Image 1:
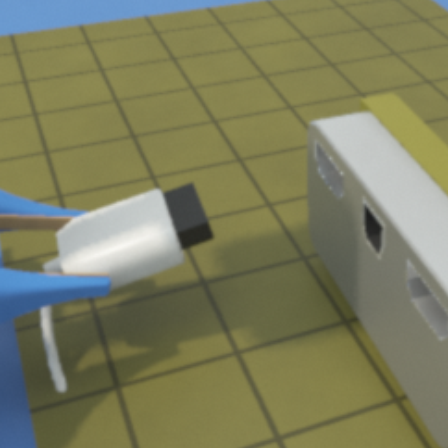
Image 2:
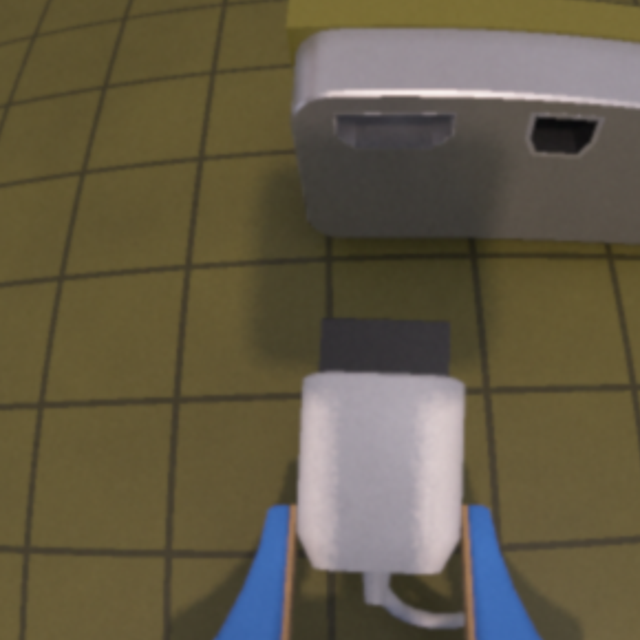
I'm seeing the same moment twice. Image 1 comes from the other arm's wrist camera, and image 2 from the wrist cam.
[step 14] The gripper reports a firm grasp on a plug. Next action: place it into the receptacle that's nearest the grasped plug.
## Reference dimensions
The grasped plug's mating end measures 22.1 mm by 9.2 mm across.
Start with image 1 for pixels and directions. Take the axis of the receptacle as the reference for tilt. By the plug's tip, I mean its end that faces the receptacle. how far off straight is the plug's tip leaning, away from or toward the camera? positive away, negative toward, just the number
-8°
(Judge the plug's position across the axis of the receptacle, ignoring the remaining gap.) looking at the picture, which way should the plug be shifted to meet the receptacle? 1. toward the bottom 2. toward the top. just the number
2
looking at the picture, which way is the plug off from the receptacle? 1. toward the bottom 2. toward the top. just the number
1
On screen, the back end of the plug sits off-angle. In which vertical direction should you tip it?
Up
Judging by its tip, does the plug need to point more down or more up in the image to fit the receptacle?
down
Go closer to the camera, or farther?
Closer.
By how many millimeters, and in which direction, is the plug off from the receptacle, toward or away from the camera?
5.9 mm away from the camera
